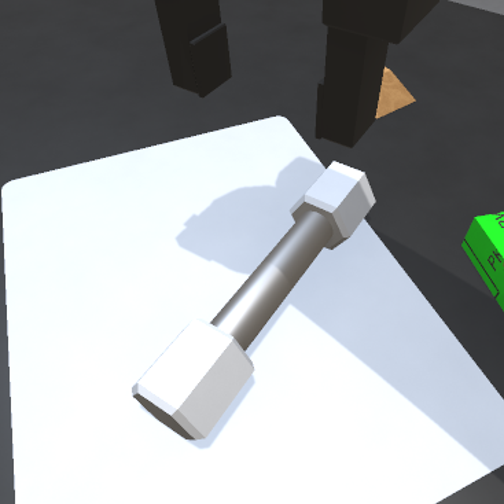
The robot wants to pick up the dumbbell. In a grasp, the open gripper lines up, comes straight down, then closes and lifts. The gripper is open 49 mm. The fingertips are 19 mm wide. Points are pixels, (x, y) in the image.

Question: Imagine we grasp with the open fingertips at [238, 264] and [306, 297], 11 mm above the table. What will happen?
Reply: It's held firmly, and lifts cleanly.
